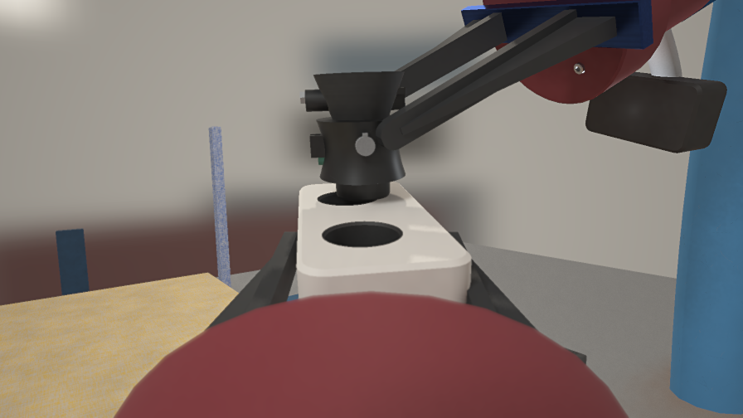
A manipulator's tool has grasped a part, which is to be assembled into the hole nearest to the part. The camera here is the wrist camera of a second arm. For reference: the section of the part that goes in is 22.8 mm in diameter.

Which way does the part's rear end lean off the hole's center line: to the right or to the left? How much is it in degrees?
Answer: left, 1°
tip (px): [363, 194]
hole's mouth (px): [348, 197]
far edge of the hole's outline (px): [348, 191]
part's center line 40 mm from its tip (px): [359, 97]
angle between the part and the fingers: 65°
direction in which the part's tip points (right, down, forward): [0.03, 0.96, 0.27]
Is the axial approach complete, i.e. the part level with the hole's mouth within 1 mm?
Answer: yes
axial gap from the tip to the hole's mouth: 0 mm
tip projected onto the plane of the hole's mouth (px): [363, 195]
